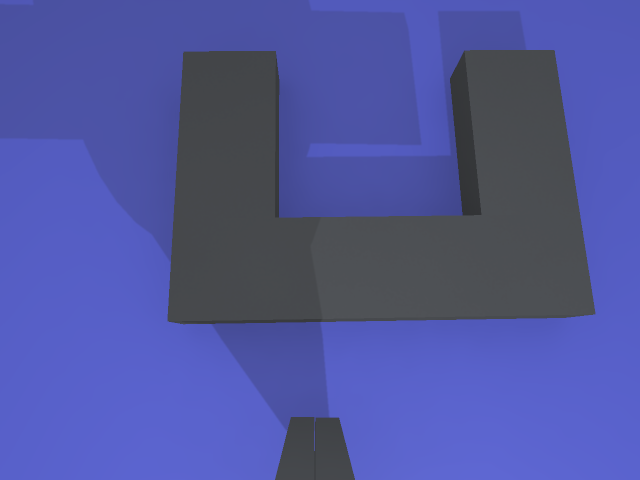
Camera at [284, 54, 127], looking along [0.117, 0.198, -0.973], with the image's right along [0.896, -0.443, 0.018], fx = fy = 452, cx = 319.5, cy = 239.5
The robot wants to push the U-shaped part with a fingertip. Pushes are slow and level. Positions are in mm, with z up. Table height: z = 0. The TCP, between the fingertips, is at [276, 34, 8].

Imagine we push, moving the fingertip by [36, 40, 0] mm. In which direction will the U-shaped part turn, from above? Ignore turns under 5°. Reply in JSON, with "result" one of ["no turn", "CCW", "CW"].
{"result": "no turn"}
